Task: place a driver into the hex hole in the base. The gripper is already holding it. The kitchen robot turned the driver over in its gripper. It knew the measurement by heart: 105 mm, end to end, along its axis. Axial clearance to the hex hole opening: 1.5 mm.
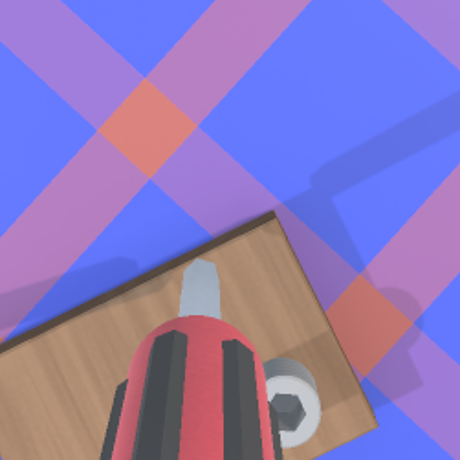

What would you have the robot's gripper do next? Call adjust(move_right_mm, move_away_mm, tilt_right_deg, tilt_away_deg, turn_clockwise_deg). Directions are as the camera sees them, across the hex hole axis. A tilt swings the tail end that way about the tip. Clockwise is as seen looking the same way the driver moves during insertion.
adjust(12.2, 23.7, 0, 0, -12)
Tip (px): (201, 275)
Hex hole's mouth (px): (285, 412)
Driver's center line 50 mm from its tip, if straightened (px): (195, 401)
